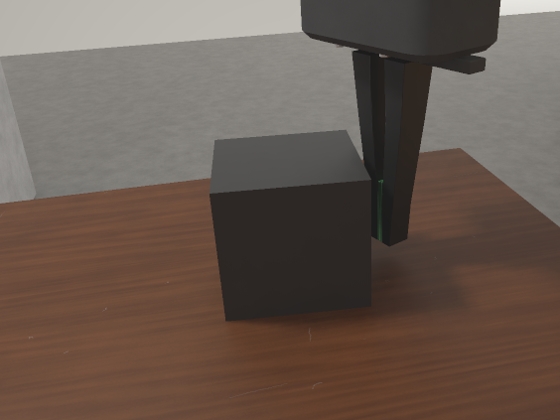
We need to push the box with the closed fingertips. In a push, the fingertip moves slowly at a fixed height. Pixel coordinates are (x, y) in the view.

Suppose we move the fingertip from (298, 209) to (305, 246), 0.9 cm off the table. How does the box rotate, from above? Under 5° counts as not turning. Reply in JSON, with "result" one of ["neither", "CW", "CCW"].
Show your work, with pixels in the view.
In the view, it goes mostly down.
The center of mass is at (289, 219). Projected to the push's height, it's at (292, 262).
The push's line passes right of the center of mass.
Pushing down, right of the center of mass, turns it clockwise.
Answer: {"result": "CW"}
